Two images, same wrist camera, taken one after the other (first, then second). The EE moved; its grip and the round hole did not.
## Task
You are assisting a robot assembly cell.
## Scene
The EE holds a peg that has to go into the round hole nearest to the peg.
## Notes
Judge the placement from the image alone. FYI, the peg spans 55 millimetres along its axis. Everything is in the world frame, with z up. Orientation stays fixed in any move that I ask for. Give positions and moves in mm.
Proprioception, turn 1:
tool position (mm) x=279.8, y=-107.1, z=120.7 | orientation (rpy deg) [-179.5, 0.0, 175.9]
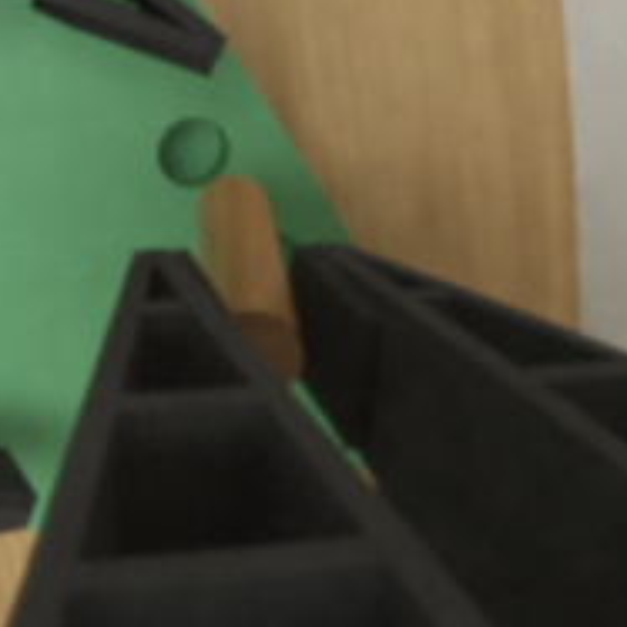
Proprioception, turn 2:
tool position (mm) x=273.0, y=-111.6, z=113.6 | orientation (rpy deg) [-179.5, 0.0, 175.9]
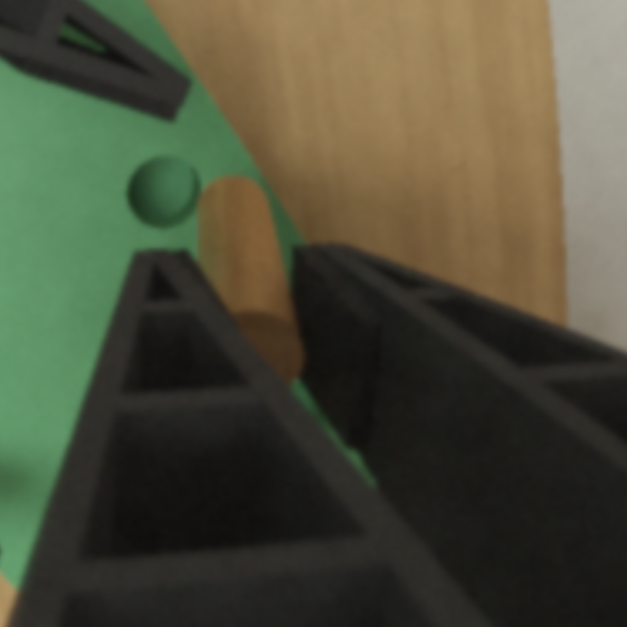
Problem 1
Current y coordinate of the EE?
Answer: -111.6
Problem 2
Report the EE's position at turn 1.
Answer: x=279.8, y=-107.1, z=120.7
